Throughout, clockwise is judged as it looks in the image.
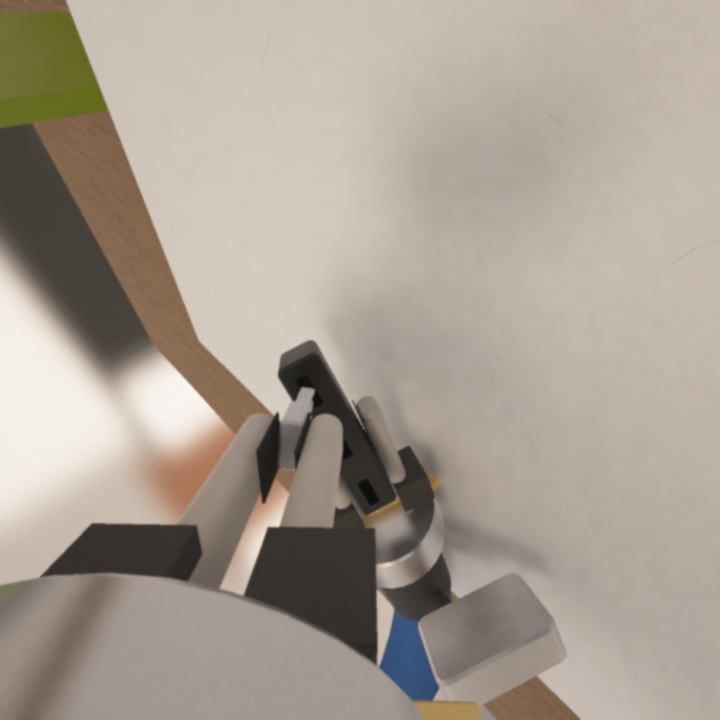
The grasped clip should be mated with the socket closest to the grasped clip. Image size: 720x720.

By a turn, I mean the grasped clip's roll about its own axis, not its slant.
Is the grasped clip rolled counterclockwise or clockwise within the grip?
Clockwise
